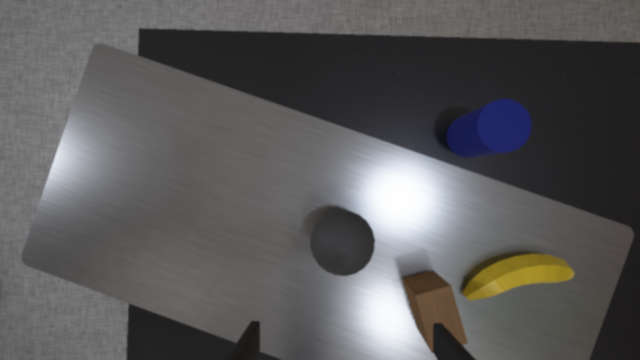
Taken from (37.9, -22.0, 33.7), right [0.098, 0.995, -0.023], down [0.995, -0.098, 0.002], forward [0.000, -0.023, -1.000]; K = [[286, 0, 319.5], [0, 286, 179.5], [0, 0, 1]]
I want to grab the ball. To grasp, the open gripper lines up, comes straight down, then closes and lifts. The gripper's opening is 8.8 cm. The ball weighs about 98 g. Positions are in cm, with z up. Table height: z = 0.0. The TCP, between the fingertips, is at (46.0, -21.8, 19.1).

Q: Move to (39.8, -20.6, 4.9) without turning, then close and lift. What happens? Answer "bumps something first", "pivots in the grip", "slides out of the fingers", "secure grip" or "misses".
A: misses

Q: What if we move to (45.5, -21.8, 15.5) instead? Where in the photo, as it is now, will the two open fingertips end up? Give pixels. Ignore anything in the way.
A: (272, 297) and (410, 298)

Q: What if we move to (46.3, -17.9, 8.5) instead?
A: (331, 269) and (432, 269)

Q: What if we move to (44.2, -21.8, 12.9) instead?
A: (277, 265) and (398, 266)

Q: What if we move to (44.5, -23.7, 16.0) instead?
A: (239, 286) and (380, 287)

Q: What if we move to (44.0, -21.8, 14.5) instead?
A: (272, 268) and (404, 269)

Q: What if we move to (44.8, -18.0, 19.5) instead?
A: (332, 310) and (512, 312)

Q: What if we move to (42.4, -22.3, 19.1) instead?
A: (243, 267) and (416, 269)
